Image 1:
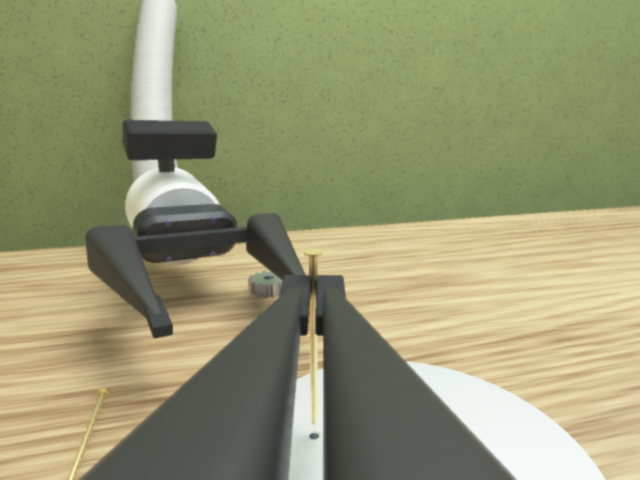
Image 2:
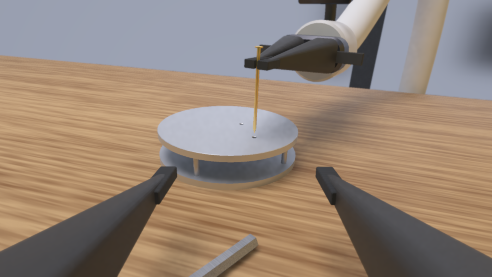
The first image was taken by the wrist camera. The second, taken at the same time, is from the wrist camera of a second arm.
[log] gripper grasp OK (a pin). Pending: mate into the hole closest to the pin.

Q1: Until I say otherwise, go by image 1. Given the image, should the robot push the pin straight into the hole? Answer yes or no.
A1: Yes. It's lined up and straight, so guide it straight in.
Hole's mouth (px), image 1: (313, 434)
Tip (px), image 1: (314, 426)
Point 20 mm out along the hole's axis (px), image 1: (313, 391)
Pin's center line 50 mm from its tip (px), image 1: (313, 310)
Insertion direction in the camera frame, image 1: [0.00, 0.96, 0.27]
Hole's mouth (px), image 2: (254, 137)
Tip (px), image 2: (254, 133)
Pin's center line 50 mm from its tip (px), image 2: (257, 75)
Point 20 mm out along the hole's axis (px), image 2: (255, 115)
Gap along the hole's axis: 3.8 mm
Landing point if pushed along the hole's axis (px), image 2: (254, 137)
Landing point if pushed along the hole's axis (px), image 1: (314, 434)
